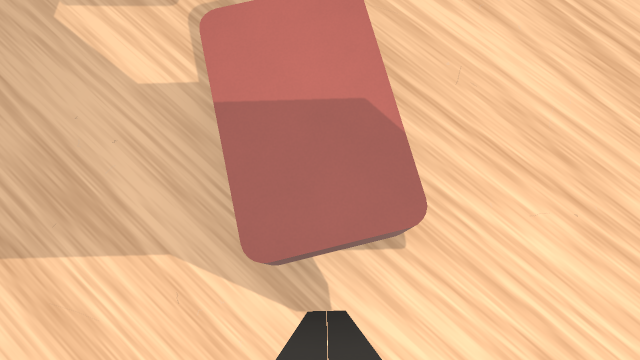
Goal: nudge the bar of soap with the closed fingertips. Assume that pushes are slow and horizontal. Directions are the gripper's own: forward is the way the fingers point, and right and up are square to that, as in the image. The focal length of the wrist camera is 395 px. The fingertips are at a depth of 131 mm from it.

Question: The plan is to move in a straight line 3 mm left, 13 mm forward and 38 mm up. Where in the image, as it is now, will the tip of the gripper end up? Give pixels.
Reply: (314, 202)

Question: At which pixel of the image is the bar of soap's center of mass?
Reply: (307, 124)

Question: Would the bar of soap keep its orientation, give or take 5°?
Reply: Yes.

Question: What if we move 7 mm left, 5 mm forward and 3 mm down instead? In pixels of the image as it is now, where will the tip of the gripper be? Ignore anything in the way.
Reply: (307, 322)

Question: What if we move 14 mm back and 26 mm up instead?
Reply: (325, 254)

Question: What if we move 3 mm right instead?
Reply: (335, 320)
